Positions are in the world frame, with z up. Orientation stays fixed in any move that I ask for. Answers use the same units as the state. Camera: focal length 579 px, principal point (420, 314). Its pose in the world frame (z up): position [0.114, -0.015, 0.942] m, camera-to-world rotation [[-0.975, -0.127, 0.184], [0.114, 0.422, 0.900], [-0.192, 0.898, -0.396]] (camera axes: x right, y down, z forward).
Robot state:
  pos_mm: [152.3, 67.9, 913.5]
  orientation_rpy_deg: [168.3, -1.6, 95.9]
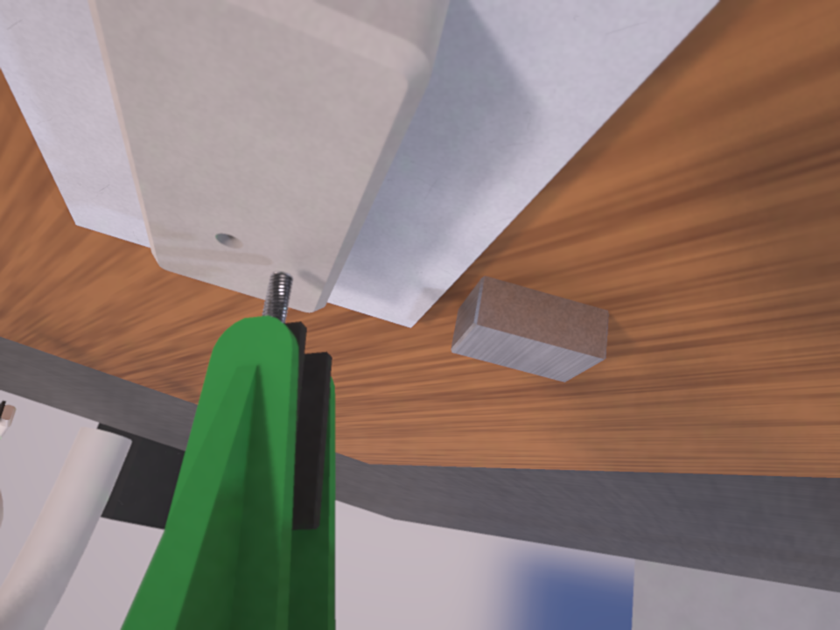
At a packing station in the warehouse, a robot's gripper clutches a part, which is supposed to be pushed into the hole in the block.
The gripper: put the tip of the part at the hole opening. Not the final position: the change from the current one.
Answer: [8.5, -5.1, -2.8]
